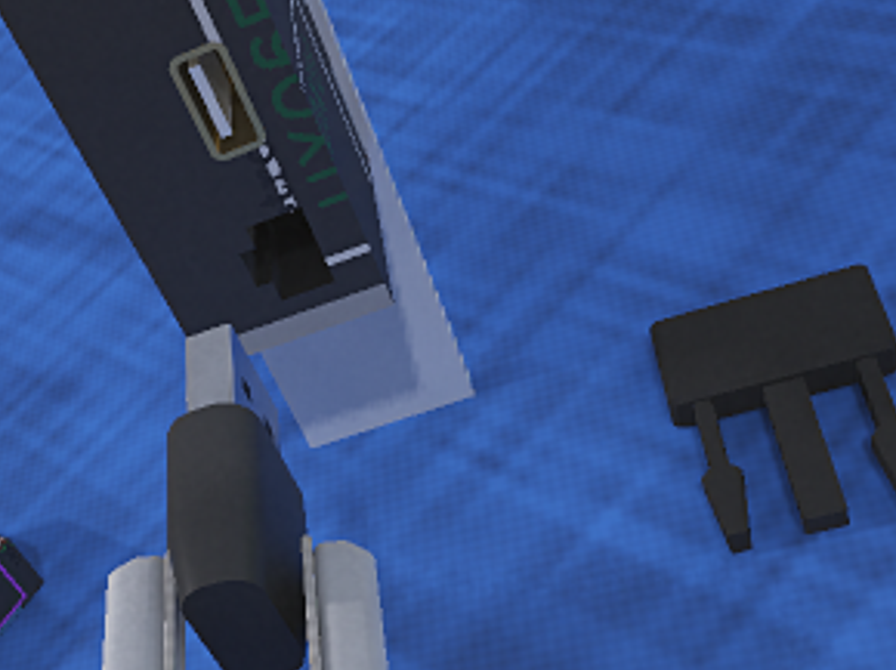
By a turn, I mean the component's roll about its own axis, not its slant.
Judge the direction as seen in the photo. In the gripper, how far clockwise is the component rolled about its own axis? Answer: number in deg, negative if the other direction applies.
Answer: -17
